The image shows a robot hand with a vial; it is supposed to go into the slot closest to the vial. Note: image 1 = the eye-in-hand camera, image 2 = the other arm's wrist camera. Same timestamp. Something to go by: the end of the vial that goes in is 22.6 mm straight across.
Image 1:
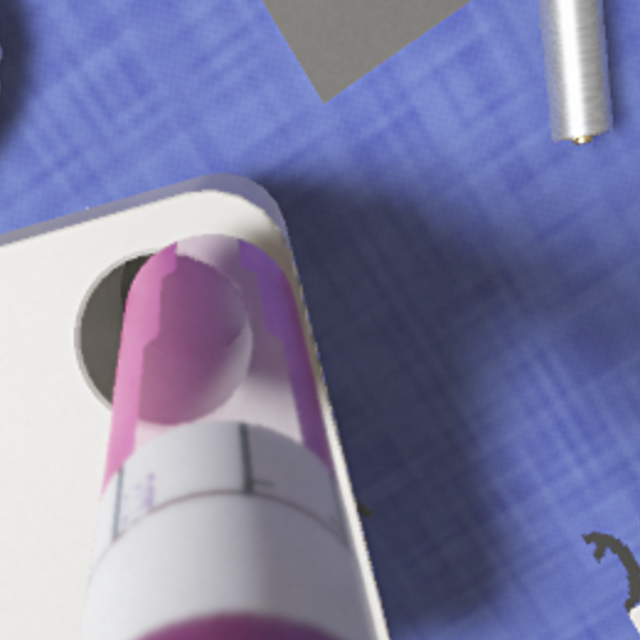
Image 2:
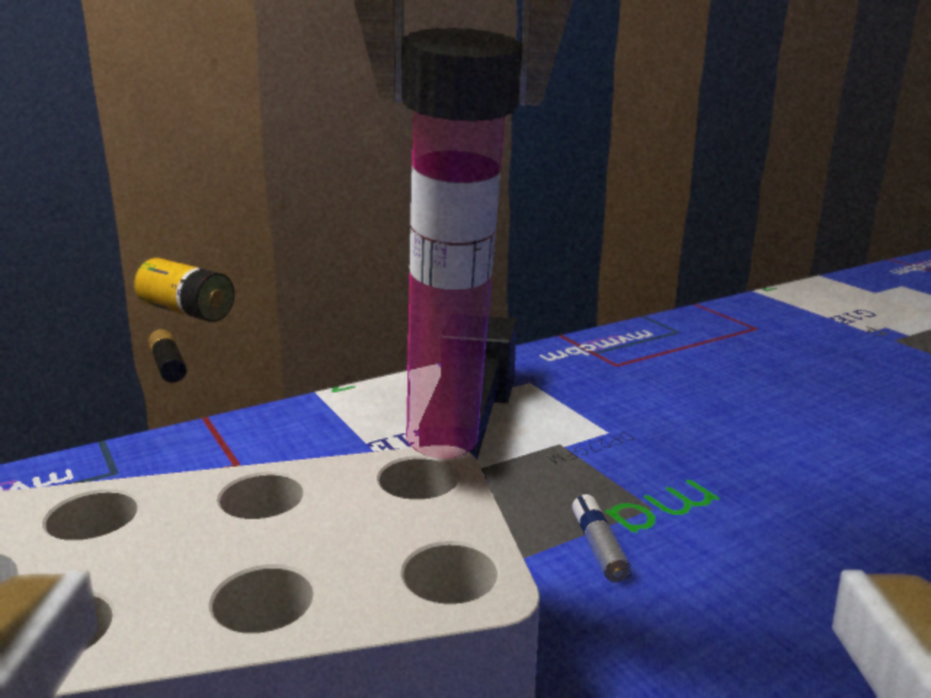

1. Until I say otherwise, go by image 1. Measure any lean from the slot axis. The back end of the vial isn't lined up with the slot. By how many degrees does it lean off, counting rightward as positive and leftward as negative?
+3°

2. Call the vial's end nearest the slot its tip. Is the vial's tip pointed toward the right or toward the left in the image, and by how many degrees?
Toward the left, 3°

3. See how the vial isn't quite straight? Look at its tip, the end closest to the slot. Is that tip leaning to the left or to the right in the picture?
Left

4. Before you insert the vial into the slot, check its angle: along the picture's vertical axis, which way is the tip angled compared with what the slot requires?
Up

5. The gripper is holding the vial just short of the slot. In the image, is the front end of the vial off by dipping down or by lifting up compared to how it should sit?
up

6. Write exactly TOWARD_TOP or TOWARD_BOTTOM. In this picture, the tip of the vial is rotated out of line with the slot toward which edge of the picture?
TOWARD_TOP

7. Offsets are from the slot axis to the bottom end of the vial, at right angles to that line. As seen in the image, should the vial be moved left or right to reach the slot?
Left

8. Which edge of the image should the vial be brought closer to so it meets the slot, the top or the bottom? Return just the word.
bottom

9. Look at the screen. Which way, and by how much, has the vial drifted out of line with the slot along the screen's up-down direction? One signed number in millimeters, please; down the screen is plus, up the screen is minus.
-5.2 mm
